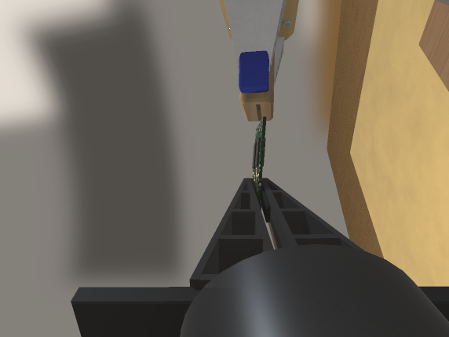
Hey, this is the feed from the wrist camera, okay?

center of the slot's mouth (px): [259, 113]
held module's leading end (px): [260, 123]
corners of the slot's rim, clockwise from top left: [255, 104], [260, 104], [261, 120], [258, 120]
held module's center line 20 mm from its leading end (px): [258, 159]
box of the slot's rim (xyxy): [255, 104, 261, 120]
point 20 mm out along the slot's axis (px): [258, 152]
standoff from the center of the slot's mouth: 2.1 mm
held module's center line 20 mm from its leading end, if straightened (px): [260, 159]

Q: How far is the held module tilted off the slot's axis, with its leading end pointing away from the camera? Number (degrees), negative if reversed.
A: 0

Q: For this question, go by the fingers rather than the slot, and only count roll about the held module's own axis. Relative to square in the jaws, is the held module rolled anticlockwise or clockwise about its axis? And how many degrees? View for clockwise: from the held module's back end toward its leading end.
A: 0°

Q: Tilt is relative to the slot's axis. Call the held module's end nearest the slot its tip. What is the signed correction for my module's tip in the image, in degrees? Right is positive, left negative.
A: -3°

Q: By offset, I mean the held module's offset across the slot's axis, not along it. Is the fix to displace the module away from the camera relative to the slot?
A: No

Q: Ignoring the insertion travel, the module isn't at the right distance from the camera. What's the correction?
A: Bring it closer to the camera.

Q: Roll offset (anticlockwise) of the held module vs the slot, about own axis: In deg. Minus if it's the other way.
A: -10
